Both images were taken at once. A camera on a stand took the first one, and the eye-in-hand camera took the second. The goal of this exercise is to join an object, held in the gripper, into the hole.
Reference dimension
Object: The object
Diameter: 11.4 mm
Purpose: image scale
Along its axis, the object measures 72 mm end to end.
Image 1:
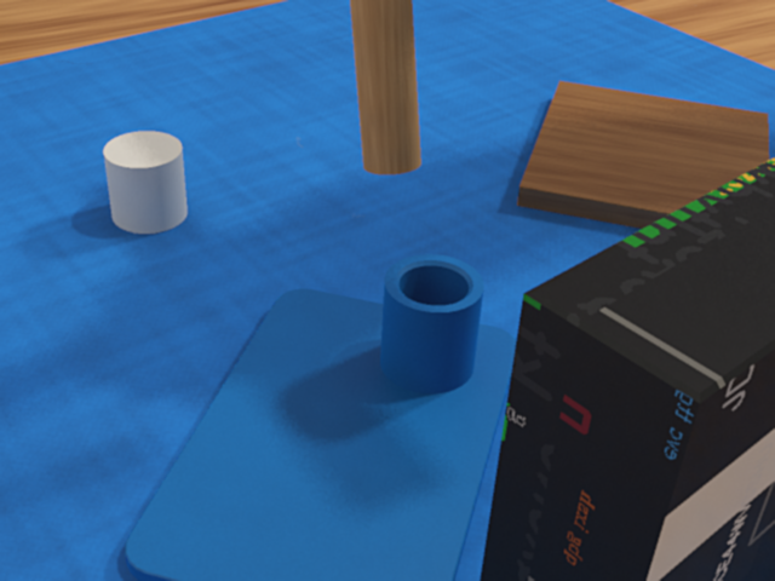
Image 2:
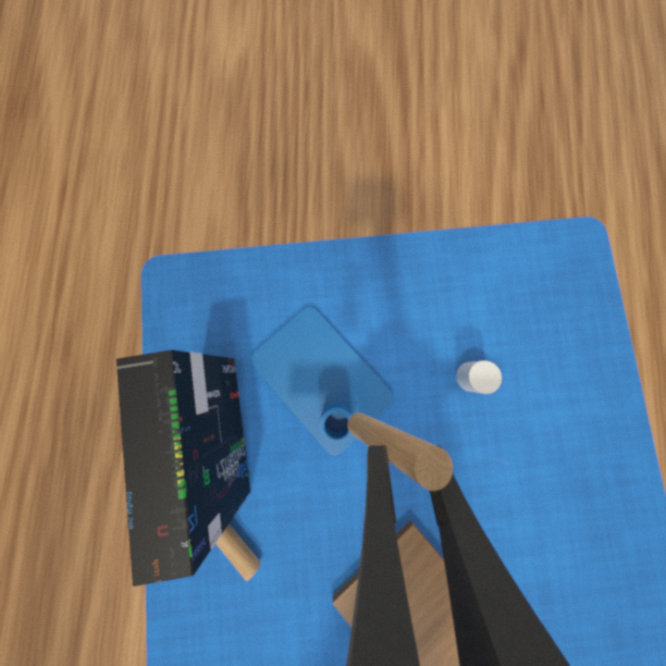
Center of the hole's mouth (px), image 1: (434, 282)
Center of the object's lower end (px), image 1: (392, 164)
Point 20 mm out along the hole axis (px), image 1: (441, 198)
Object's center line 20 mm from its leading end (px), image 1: (385, 63)
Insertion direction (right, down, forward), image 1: [-0.04, 0.81, 0.59]
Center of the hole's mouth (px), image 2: (336, 425)
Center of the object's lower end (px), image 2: (358, 424)
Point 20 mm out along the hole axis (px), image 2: (337, 432)
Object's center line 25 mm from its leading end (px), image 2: (375, 434)
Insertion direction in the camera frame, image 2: [0.00, 0.13, 0.99]
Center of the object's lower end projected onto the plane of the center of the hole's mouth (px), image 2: (355, 417)
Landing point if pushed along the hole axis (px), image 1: (387, 262)

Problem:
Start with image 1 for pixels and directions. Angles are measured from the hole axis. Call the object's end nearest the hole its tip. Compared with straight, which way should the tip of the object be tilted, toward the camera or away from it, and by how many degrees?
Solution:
Away from the camera, 9°

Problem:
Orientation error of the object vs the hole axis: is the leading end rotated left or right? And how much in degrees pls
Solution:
7° right

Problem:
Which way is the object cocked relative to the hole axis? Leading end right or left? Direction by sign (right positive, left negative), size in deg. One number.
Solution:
7

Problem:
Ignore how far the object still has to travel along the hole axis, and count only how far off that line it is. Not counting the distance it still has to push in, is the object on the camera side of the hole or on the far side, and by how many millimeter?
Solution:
On the far side, 5.9 mm.

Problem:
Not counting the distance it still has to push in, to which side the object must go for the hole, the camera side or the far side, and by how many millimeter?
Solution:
To the camera side, 5.9 mm.

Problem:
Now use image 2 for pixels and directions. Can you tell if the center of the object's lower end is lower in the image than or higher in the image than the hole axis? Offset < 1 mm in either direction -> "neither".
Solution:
Higher

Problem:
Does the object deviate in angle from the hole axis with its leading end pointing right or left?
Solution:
Left

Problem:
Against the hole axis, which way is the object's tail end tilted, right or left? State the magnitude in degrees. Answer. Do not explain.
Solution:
12° right

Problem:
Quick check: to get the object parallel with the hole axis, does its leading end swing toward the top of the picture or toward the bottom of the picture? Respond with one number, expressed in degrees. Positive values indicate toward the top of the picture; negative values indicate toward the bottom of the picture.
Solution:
0
